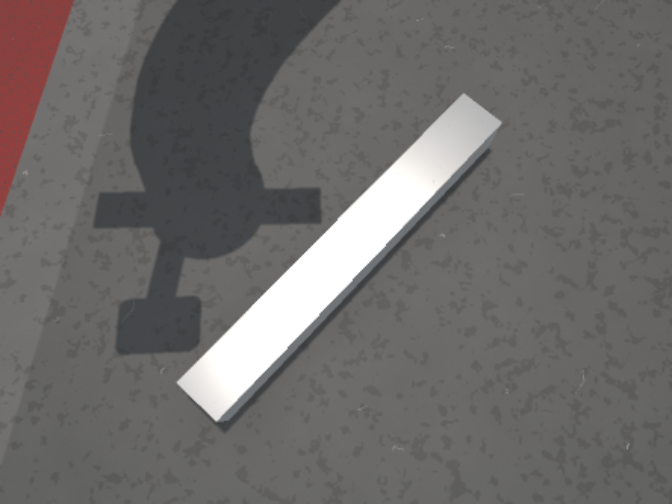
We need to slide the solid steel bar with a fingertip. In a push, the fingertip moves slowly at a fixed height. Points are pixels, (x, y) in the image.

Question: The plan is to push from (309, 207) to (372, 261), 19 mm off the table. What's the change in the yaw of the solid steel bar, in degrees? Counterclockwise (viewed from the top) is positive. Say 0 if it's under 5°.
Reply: -15
